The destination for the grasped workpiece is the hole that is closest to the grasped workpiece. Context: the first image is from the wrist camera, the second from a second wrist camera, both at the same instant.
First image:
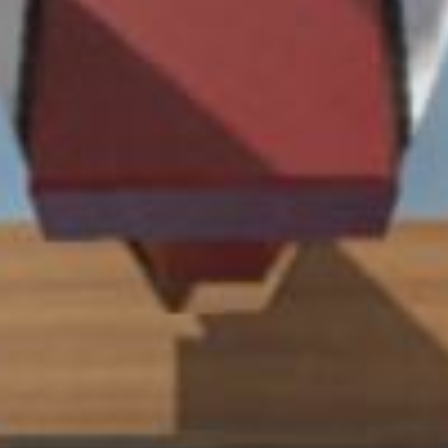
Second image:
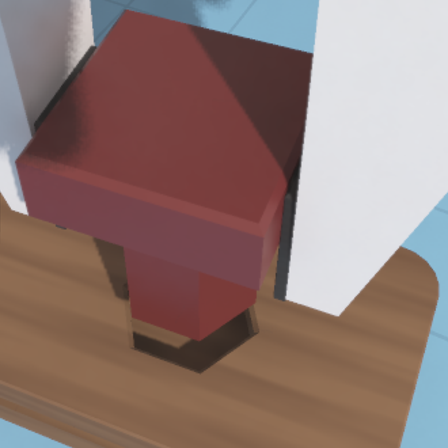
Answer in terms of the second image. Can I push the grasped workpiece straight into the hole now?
Yes. It's lined up and straight, so guide it straight in.
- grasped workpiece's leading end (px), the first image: (214, 209)
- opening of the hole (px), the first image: (215, 237)
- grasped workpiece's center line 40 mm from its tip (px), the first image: (213, 32)
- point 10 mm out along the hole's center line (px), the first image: (215, 205)
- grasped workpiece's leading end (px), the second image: (189, 280)
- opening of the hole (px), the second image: (189, 308)
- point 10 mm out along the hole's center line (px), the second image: (188, 275)
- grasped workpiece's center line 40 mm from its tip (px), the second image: (185, 106)
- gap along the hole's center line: 9 mm
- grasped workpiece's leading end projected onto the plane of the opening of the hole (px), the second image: (189, 308)
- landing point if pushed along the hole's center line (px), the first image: (214, 236)
